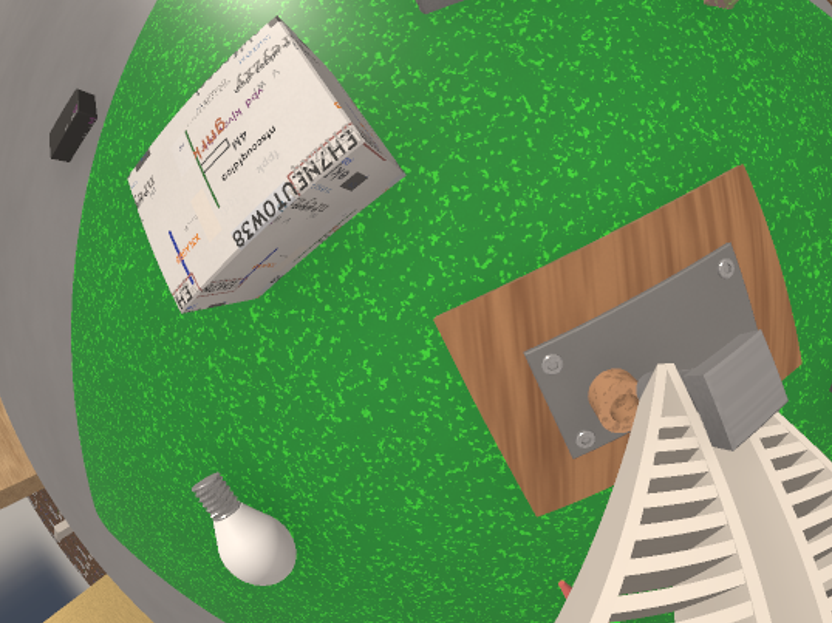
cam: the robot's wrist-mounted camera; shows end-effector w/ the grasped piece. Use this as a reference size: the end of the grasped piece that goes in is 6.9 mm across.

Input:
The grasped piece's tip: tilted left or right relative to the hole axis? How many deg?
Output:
Left, 2°
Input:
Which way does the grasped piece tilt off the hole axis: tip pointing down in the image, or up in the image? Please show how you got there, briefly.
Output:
Tip at [651, 388]
30 mm back along its center line: [744, 389]
If it were straight, that would be at [729, 460]
The difference has a component of 66.8 px up in the image
At about 6.9 px/mm, that's 66.8 / 6.9 = 9.7 mm
Its rear end leans asin(9.7 / 30) = 19° that way, so its tip points down in the image
=> Down
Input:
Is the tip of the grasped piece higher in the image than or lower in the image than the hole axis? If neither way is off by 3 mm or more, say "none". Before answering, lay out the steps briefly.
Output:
Tip at [651, 388], hole at [625, 408]
Gap along the axis ≈ 14.1 mm
Pushed straight in, it lands at [628, 368]
Its miss has a component of 40.2 px up in the image
Scale that way ≈ 3.9 px/mm
Offset = 40.2 / 3.9 = 10.3 mm
=> Higher
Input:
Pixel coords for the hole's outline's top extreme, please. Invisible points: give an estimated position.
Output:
[627, 393]
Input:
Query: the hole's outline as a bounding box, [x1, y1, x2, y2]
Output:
[610, 393, 640, 422]
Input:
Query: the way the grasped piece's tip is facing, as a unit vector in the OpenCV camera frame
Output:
[0.04, 0.33, 0.94]
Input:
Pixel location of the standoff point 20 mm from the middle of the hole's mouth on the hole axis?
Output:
[655, 446]
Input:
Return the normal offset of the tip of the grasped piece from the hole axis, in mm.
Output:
10.3 mm
